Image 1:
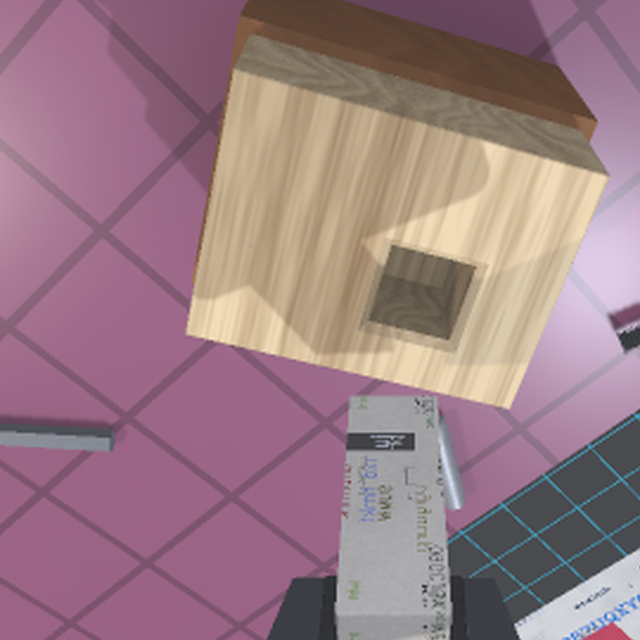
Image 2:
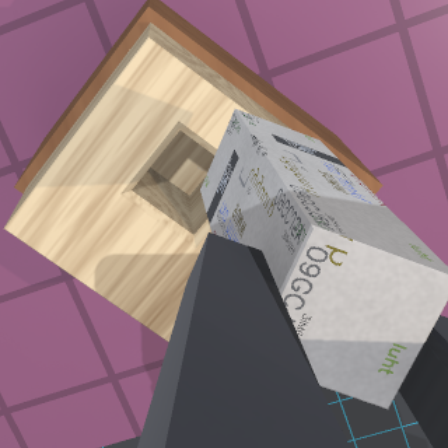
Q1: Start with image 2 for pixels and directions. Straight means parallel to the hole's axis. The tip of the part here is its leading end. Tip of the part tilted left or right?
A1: Left
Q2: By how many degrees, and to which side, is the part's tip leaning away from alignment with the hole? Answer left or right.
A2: 2 degrees, left
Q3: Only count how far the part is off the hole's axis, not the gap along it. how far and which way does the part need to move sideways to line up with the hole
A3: 16 mm left
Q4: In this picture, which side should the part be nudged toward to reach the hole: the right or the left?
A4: It should be nudged toward the left.
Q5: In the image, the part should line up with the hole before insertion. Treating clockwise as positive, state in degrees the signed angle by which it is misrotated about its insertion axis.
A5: -16°
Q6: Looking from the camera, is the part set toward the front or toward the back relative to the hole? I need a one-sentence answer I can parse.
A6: It is set toward the front.
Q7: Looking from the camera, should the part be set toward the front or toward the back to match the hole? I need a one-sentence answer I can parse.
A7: It should be set toward the back.
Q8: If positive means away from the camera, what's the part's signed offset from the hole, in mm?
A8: -10 mm
